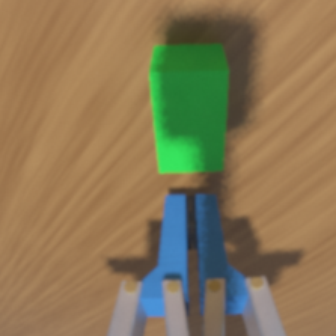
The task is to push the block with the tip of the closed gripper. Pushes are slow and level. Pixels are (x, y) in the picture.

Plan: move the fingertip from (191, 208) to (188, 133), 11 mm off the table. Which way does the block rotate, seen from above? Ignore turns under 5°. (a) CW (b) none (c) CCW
b
